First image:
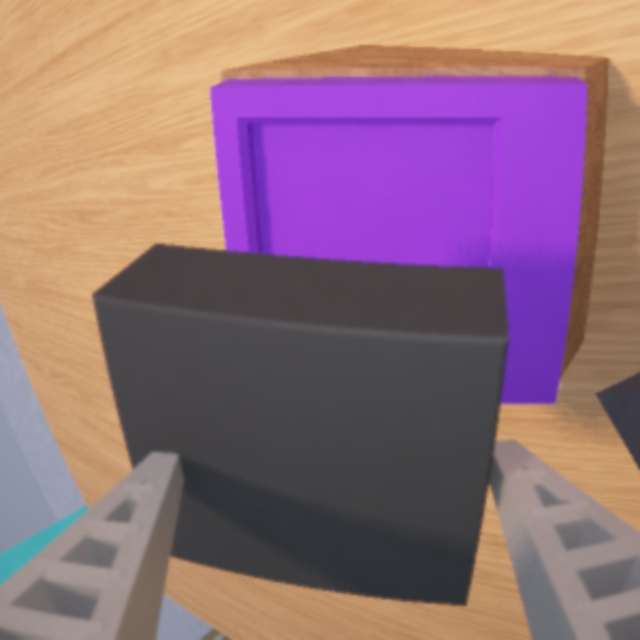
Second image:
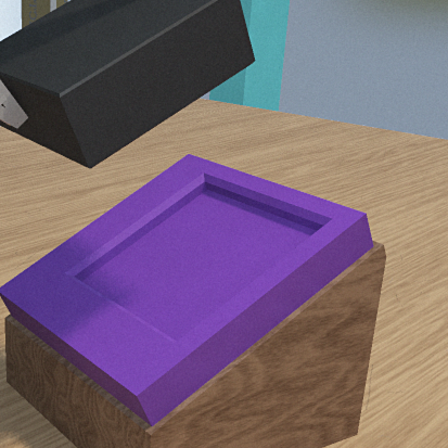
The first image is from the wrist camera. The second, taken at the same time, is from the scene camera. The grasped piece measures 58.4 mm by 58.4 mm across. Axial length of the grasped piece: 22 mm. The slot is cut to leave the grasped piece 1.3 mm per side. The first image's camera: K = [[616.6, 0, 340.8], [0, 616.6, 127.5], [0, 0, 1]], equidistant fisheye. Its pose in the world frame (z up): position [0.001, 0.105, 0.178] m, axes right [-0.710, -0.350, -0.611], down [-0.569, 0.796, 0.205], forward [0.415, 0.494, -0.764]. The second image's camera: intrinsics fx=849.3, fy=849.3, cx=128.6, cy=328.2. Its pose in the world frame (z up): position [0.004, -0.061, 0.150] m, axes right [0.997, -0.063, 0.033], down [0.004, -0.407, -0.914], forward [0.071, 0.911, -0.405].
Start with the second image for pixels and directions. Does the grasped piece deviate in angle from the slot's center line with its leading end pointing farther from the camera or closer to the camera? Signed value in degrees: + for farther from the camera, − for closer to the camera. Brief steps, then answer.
If it were straight, the grasped piece would be seen about 68° from end-on
It's seen about 67° from end-on
Its tail end leans 68 - 67 = 1° closer to the camera, so its leading end points farther from the camera
So: 1
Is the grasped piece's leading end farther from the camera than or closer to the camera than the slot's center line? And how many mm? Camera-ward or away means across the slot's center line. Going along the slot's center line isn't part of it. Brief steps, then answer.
The second image: leading end at (118, 95), slot at (190, 247)
The first image: leading end at (324, 401), slot at (369, 242)
Let g be the gap along the axis, d the offset away from the second image's camera, and s the offset to the right in the second image
s ≈ -3.6 mm
In the second image it looks 49.5 mm out along the axis: 0.84 g + 0.54 d = 49.5
In the first image it looks 30.0 mm out along the axis: 0.43 g + 0.9 d - 0.1 s = 30.0
Solving: g = 54.5 mm, d = 6.9 mm
So: 6.9 mm farther
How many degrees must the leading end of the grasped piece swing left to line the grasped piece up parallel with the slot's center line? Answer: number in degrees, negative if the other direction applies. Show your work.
Leading end at (118, 95)
20 mm back along its center line: (95, 31)
If it were straight, that would be at (93, 32)
The difference has a component of 1.7 px right
At about 3.57 px/mm, that's 1.7 / 3.57 = 0.5 mm
Its tail end leans asin(0.5 / 20) = 1° that way, so its leading end points left
So: -1
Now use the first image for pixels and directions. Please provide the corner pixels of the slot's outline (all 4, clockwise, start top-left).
(244, 124), (494, 125), (484, 348), (264, 335)
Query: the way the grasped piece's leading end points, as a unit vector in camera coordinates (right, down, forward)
[0.21, -0.21, 0.96]
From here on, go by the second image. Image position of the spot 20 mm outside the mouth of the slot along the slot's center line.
(171, 197)
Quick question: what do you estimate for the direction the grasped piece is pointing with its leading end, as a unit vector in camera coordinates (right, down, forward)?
[0.32, 0.73, 0.60]
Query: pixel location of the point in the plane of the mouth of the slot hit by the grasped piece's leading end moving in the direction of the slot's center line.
(176, 241)
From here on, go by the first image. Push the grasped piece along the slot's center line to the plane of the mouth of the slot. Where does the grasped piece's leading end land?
(370, 269)
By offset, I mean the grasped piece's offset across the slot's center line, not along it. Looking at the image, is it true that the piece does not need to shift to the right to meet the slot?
Yes
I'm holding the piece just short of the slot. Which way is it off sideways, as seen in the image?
Right.
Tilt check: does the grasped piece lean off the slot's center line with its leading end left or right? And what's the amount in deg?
1 deg right
